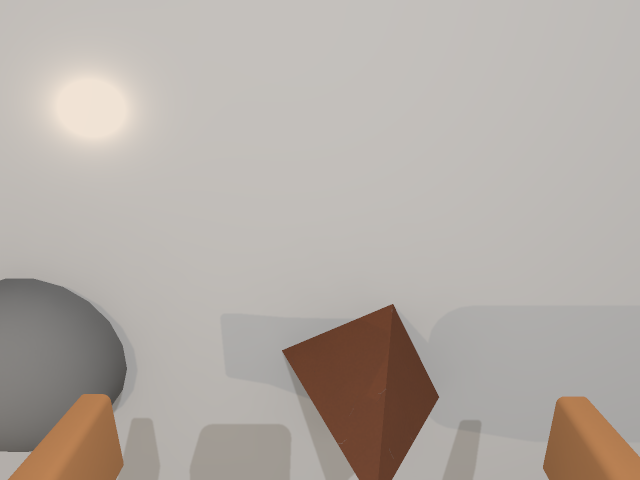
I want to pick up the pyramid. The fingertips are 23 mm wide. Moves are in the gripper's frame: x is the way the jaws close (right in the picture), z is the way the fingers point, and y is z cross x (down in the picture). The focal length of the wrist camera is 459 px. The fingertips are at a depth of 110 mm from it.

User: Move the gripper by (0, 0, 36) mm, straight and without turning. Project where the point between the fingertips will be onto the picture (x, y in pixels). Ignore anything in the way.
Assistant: (330, 348)

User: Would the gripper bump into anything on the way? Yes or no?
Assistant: No

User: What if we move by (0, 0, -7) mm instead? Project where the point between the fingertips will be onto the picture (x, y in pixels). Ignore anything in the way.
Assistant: (331, 457)

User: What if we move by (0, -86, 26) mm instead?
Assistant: (329, 52)

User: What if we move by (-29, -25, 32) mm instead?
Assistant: (231, 282)

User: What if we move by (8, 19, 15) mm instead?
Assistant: (358, 449)

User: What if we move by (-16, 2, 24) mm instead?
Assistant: (277, 378)

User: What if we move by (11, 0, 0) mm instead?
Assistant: (377, 434)
